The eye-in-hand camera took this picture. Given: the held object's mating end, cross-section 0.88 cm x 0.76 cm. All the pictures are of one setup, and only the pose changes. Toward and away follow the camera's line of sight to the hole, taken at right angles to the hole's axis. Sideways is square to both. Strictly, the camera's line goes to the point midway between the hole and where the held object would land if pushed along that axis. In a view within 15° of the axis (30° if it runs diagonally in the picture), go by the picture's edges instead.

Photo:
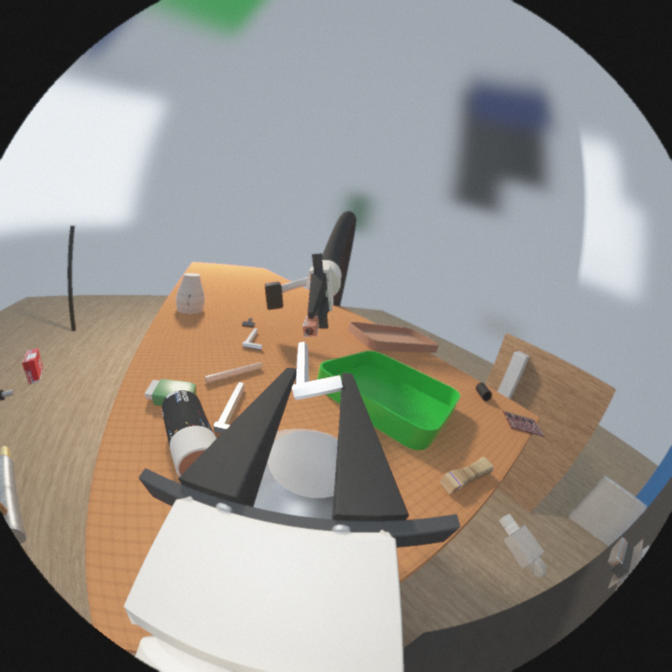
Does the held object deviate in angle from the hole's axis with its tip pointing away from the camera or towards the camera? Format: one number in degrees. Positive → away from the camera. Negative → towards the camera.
10

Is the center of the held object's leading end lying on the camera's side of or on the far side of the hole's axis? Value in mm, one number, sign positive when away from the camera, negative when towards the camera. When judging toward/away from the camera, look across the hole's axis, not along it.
0

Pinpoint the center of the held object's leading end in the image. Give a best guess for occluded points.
(302, 346)

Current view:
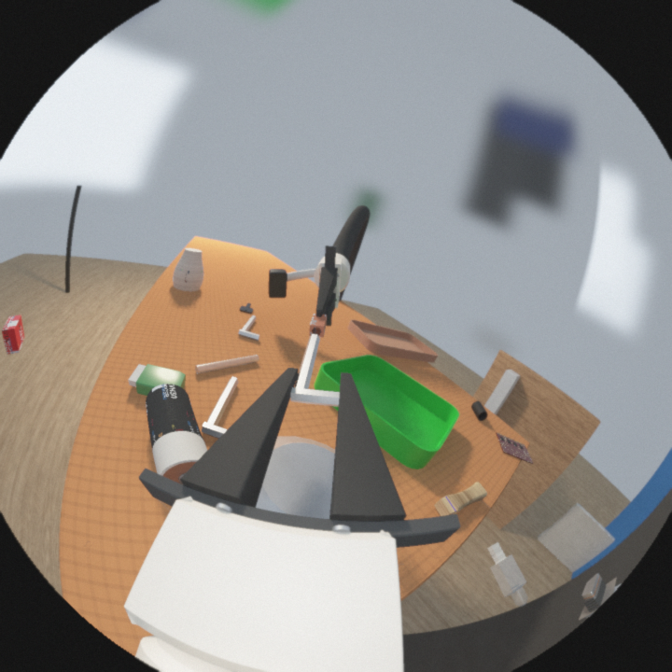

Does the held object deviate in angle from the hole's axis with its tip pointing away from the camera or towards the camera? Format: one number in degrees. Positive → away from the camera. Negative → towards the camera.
0

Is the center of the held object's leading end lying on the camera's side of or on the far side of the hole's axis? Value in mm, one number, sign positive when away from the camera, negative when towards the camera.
0

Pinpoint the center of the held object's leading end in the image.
(314, 338)

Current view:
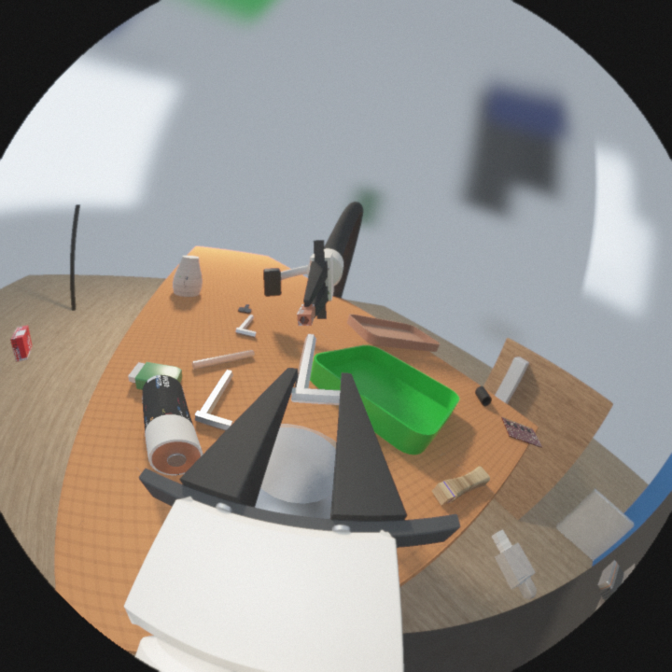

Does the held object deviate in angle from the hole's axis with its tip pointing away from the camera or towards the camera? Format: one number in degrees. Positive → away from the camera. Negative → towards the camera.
1

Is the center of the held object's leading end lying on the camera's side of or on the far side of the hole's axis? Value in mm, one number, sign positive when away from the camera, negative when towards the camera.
3

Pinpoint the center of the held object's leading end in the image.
(311, 338)
